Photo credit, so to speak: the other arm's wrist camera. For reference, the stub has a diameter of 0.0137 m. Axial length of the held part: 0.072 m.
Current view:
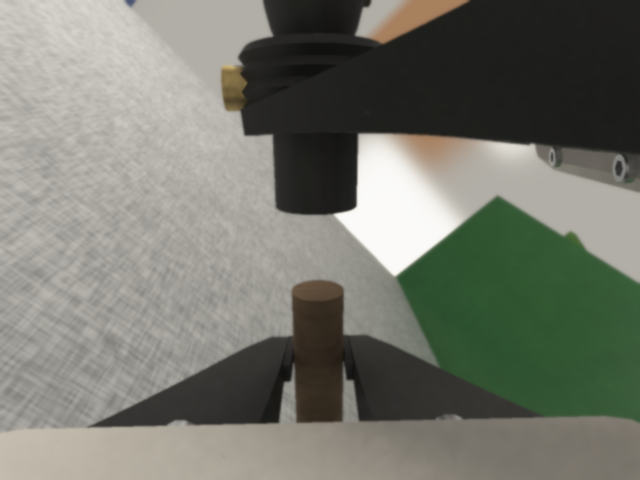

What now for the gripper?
It's lined up and straight, so push it straight on.
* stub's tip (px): (317, 289)
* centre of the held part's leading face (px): (316, 206)
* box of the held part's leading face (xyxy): [275, 199, 357, 215]
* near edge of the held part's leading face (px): (316, 215)
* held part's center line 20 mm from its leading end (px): (315, 121)
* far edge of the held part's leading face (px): (316, 199)
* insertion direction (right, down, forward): [0.01, 0.96, 0.27]
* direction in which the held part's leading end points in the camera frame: [0.01, 0.96, 0.27]
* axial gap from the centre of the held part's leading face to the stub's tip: 22.1 mm
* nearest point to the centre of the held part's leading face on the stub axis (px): (316, 206)
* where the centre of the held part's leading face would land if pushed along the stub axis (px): (317, 289)
